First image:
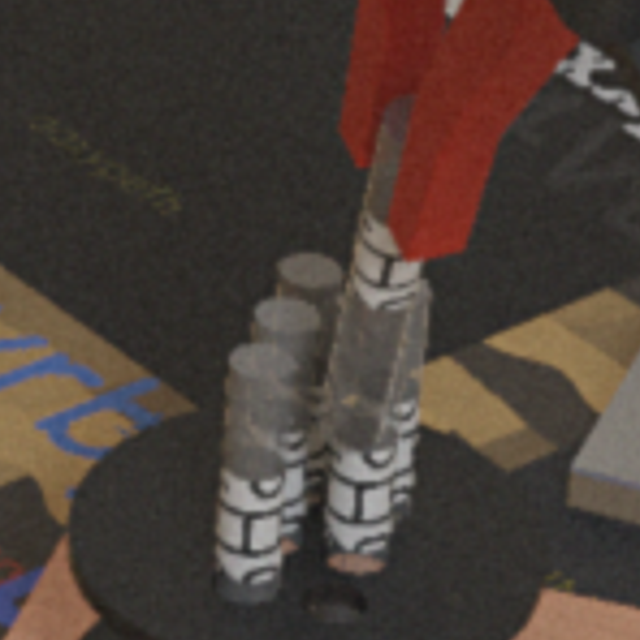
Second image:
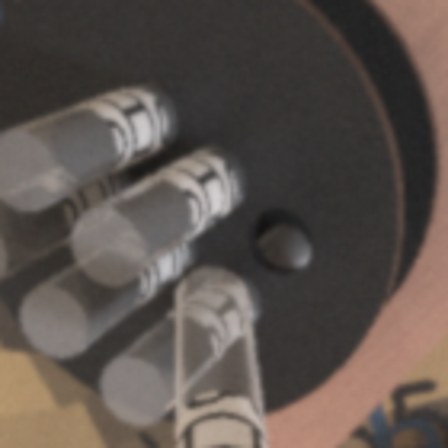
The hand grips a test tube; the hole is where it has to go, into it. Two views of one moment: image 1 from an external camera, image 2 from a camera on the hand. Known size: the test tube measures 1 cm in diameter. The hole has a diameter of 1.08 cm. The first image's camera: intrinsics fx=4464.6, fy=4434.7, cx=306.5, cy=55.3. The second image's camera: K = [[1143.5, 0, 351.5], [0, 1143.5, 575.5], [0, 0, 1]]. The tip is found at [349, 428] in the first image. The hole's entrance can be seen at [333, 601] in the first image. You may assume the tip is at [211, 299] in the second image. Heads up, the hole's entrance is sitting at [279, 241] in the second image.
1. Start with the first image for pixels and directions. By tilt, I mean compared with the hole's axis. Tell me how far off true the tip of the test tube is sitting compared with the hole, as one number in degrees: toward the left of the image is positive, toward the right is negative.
4.5°
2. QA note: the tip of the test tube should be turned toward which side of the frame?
Right
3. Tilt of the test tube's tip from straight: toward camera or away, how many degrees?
Away, 21.0°
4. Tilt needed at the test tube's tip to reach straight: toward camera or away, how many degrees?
Toward, 21.0°
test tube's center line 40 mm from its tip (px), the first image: [385, 271]
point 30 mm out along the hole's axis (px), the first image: [347, 441]
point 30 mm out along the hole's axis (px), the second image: [218, 296]
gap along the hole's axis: 32 mm
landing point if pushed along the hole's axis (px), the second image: [279, 240]
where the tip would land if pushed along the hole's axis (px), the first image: [334, 601]
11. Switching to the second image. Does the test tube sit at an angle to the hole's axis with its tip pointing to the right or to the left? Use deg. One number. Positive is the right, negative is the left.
-20.7
